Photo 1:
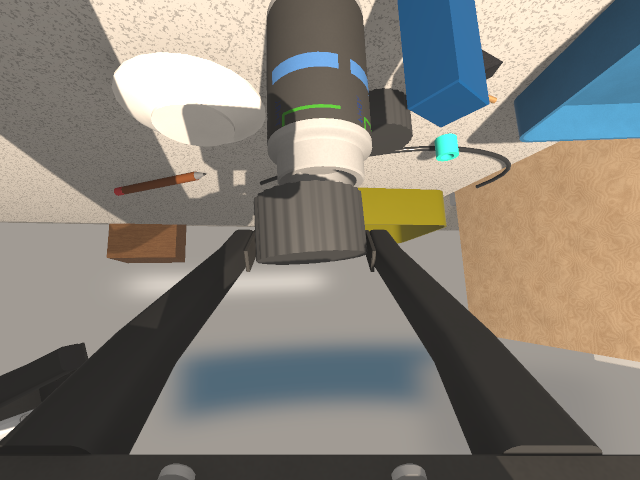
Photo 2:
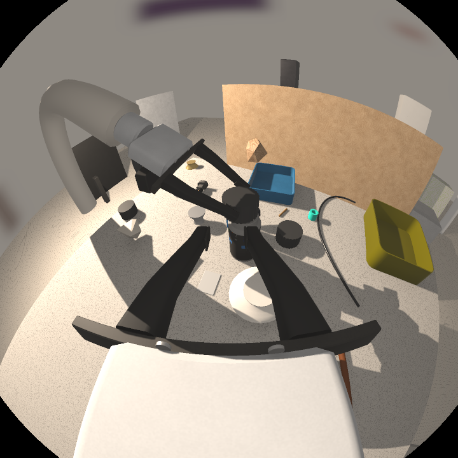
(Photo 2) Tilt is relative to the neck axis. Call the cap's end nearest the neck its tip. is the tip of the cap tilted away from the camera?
no

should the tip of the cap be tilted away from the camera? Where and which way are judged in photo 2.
yes

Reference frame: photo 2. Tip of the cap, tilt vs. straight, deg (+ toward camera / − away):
2.4°

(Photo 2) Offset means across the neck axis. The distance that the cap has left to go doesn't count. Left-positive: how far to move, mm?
-5.7 mm

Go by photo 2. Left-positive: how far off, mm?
5.7 mm

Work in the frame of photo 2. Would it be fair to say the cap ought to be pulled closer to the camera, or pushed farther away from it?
pushed

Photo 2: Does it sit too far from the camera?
No.

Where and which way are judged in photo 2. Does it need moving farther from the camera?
Yes.
